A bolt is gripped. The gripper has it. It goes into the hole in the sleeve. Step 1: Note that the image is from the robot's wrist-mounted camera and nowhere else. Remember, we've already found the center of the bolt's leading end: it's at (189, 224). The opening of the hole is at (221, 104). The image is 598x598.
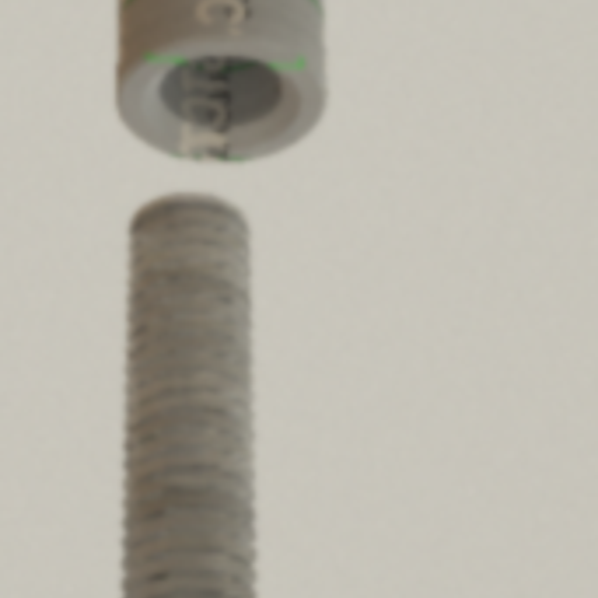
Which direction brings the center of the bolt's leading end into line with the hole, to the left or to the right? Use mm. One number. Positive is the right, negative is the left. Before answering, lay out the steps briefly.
Tip at (189, 224), hole at (221, 104)
Gap along the axis ≈ 12.5 mm
Pushed straight in, it lands at (189, 99)
Its miss has a component of 32.1 px to the left
Scale that way ≈ 12.07 px/mm
Offset = 32.1 / 12.07 = 2.7 mm
So: 2.7
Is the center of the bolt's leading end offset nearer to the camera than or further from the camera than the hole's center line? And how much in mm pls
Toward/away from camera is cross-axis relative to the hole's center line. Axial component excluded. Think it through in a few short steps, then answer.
Tip at (189, 224), hole at (221, 104)
Gap along the axis ≈ 12.5 mm
Pushed straight in, it lands at (189, 99)
Its miss has a component of 5.9 px nearer to the camera
Scale that way ≈ 7.27 px/mm
Offset = 5.9 / 7.27 = 0.8 mm
So: Nearer, 0.8 mm
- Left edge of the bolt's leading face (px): (129, 224)
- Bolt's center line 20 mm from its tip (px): (188, 446)
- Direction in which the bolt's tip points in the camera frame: [0.02, -0.82, 0.57]
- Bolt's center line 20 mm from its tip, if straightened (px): (188, 446)
